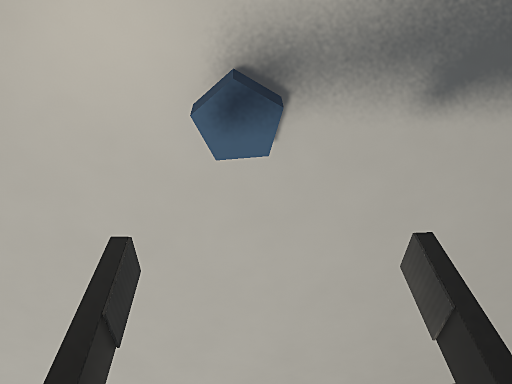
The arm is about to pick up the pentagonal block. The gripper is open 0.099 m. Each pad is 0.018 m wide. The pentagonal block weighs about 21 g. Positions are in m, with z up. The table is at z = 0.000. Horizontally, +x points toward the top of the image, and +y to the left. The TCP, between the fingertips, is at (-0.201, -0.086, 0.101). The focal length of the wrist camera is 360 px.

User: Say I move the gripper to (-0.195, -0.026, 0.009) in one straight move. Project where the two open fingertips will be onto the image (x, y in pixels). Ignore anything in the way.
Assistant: (63, 122) and (244, 121)

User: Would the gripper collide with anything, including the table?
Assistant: Yes

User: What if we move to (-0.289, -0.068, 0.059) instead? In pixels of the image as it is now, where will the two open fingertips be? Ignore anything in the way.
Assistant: (152, 300) and (315, 296)

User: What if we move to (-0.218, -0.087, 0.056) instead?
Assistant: (167, 208) and (367, 205)

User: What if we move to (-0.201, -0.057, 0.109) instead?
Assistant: (47, 273) and (333, 268)

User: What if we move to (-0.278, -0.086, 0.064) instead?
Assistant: (178, 295) and (349, 292)
